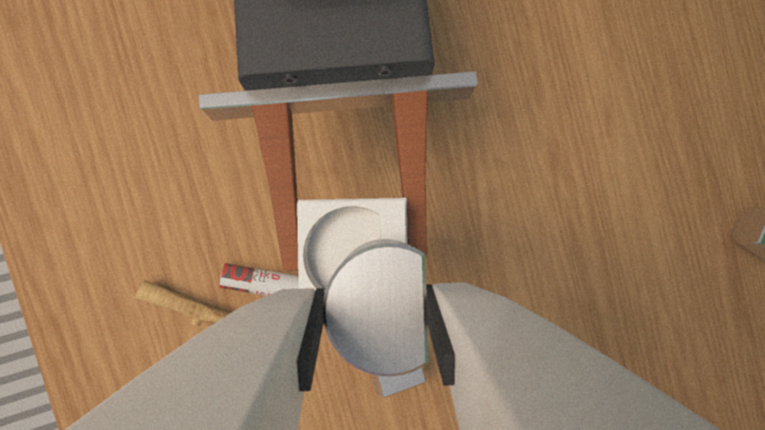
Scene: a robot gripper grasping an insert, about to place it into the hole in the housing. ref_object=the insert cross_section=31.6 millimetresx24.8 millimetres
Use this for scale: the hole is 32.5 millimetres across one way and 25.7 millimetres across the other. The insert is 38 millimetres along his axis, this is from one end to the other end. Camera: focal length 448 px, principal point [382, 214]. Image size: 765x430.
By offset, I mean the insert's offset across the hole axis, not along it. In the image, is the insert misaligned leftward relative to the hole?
No

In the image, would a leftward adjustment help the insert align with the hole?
Yes

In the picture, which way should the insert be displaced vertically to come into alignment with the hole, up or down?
Up

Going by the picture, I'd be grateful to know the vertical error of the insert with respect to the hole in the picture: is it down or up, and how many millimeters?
Down, 10.3 mm

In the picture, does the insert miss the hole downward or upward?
It misses downward in the picture.
